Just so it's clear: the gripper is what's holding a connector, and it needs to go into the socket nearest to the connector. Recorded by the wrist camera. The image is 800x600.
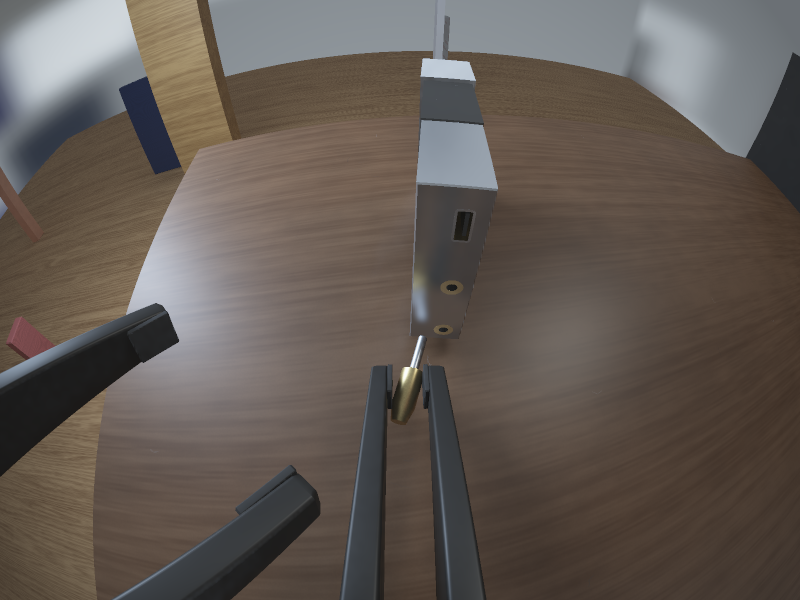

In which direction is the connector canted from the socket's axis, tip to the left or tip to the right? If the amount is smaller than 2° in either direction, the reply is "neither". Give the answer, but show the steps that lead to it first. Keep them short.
Tip at [423, 337]
30 mm back along its center line: [405, 397]
If it were straight, that would be at [419, 399]
The difference has a component of 13.9 px to the left
At about 2.42 px/mm, that's 13.9 / 2.42 = 5.7 mm
Its back end leans asin(5.7 / 30) = 11° that way, so its tip points to the right
So: right
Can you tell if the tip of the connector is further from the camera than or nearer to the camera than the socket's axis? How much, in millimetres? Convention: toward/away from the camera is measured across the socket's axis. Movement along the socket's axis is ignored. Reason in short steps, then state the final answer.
Tip at [423, 337], socket at [443, 329]
Gap along the axis ≈ 4.8 mm
Pushed straight in, it lands at [423, 328]
Its miss has a component of 0.9 px nearer to the camera
Scale that way ≈ 1.12 px/mm
Offset = 0.9 / 1.12 = 0.8 mm
So: 0.8 mm nearer
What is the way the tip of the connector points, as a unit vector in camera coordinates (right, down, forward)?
[0.27, -0.78, 0.56]
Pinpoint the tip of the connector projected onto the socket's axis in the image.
[443, 338]
